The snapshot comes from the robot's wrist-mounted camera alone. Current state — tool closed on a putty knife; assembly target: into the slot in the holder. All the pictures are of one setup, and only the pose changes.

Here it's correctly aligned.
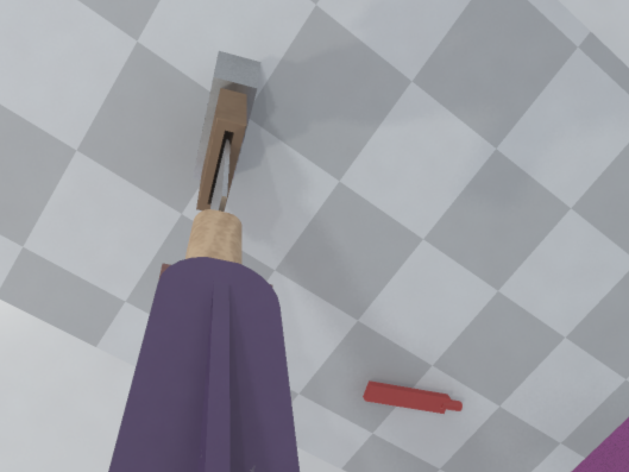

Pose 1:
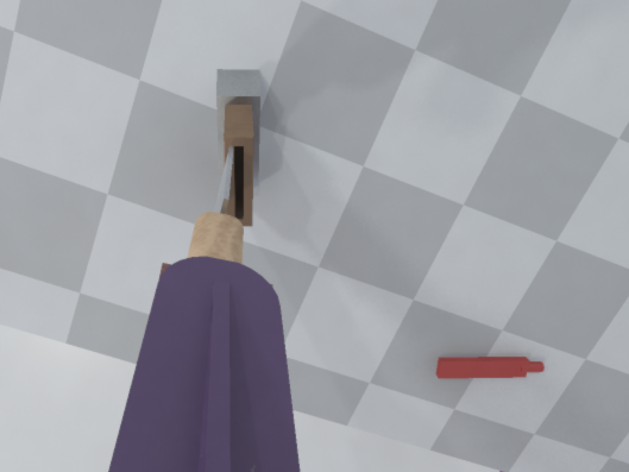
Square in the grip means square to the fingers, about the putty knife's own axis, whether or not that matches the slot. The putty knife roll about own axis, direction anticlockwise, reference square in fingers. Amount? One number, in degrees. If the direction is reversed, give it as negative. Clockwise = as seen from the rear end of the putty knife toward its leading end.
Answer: 0
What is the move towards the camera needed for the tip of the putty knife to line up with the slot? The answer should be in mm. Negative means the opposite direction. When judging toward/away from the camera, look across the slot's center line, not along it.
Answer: -3.5
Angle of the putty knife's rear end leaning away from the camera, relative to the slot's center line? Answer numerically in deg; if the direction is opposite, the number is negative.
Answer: -1
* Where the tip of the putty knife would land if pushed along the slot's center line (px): (223,174)
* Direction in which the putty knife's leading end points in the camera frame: [-0.01, -0.59, 0.81]

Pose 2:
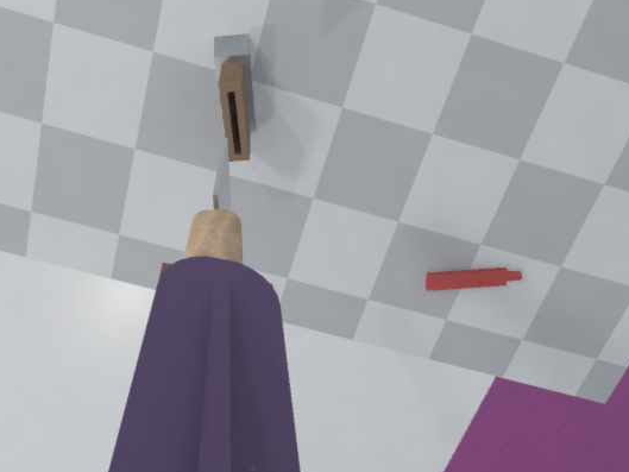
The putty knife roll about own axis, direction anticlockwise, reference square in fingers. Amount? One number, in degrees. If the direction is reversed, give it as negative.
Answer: 16
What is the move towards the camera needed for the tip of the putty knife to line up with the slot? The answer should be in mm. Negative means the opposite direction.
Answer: -7.2
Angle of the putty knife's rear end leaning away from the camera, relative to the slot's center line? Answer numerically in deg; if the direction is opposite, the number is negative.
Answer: 0
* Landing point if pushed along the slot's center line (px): (233,106)
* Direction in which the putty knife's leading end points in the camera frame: [0.02, -0.61, 0.79]
